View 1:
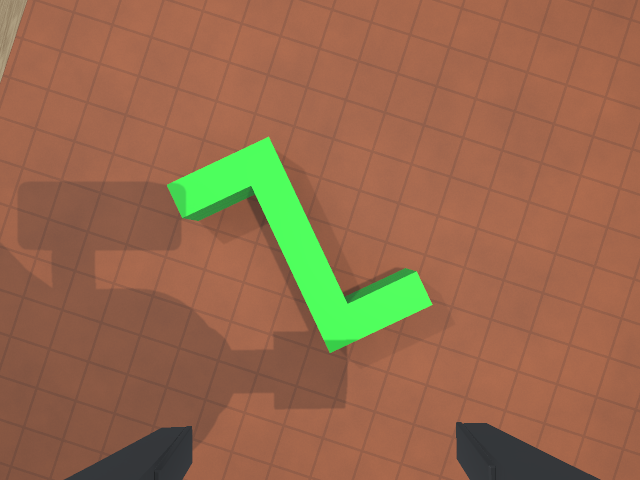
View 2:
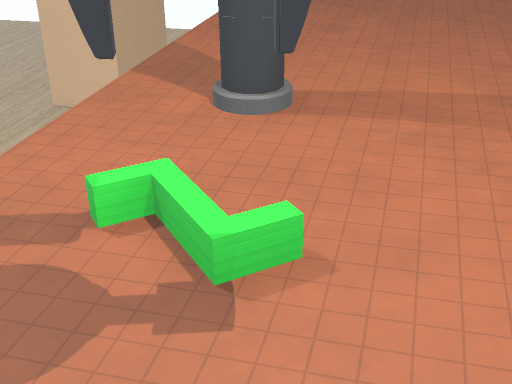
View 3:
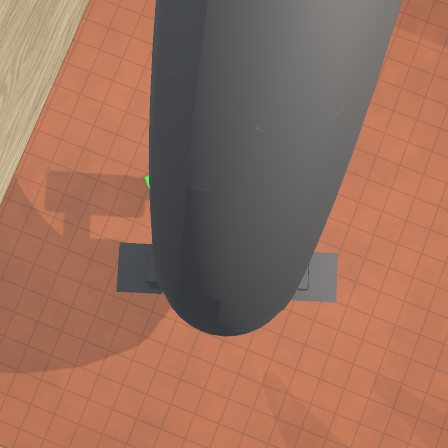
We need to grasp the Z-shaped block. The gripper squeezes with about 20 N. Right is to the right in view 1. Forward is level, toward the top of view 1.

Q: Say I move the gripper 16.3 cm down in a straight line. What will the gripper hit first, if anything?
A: The table
